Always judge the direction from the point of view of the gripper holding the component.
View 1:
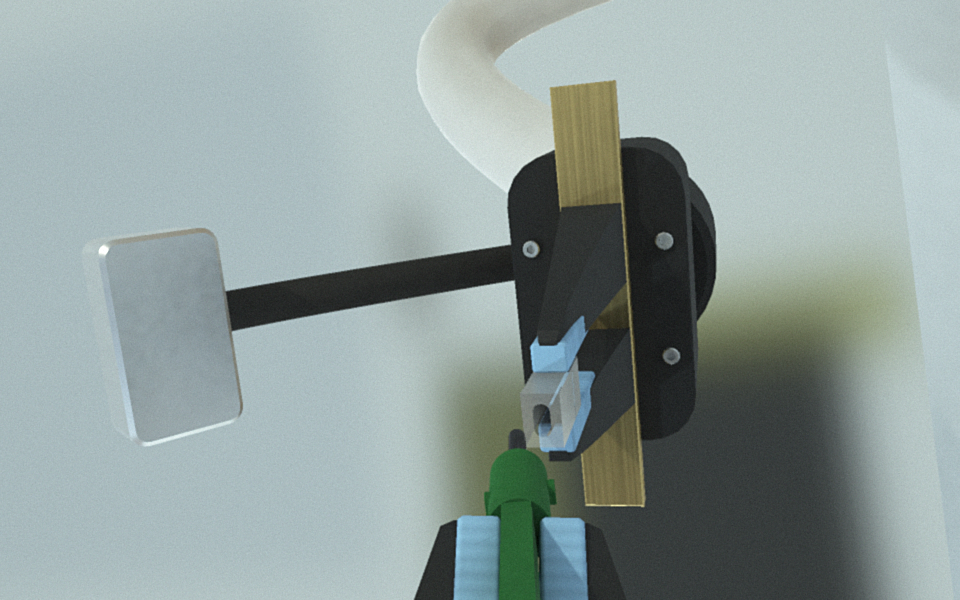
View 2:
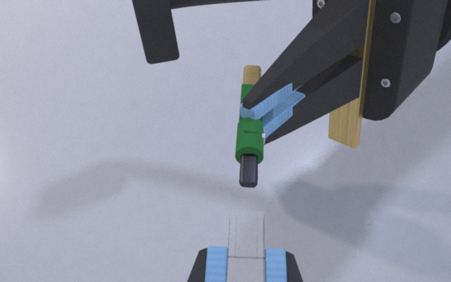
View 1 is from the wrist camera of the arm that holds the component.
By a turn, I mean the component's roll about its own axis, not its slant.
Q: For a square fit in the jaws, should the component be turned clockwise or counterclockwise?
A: clockwise
